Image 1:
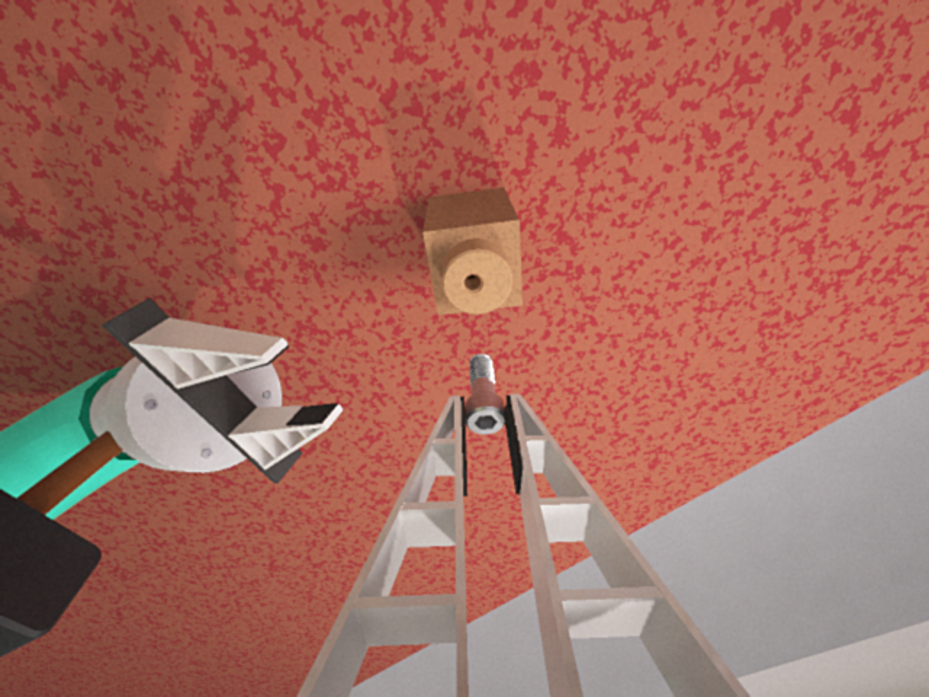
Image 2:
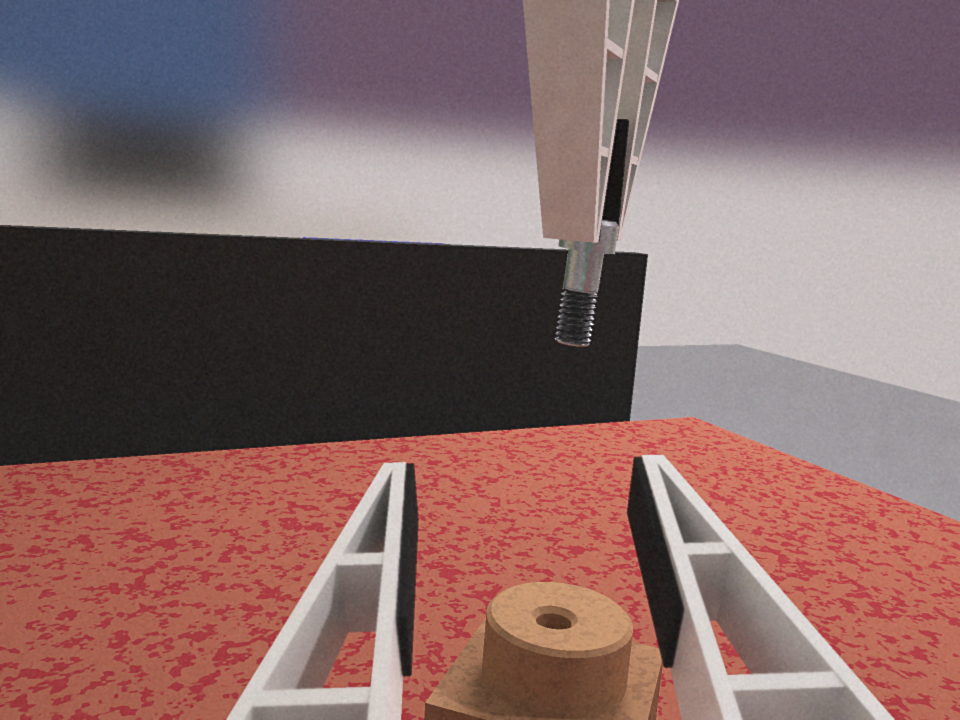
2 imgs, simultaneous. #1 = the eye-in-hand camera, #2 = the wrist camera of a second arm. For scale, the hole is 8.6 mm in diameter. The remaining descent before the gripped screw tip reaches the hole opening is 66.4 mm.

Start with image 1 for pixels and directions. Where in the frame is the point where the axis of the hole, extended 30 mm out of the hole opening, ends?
[475, 314]

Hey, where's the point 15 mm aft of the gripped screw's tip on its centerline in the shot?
[483, 392]

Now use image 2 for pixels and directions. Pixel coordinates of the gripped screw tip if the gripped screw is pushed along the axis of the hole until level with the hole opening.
[546, 615]

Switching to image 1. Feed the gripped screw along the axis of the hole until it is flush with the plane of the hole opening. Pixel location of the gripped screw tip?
[471, 280]

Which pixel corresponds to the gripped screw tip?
[480, 361]

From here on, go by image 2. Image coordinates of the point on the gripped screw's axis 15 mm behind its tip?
[582, 276]

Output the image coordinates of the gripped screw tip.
[572, 342]

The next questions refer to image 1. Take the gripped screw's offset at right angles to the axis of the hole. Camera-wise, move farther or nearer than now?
Farther

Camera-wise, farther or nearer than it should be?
Nearer

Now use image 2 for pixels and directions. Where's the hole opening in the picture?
[554, 617]

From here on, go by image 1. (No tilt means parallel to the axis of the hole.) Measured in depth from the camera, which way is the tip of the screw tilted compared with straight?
Toward the camera

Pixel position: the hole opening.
[472, 283]

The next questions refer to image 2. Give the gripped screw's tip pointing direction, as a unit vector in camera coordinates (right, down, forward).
[-0.13, 0.97, 0.21]

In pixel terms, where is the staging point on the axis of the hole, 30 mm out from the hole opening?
[565, 498]

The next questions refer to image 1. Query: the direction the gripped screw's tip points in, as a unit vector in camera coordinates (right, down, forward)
[-0.03, -0.63, 0.78]

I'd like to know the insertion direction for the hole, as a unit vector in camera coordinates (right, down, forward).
[-0.03, -0.58, 0.82]

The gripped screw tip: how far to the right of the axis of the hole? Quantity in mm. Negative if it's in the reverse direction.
0

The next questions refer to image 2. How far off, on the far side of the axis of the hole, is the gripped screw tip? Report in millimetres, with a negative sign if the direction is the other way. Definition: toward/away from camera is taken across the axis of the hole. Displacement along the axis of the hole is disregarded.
0
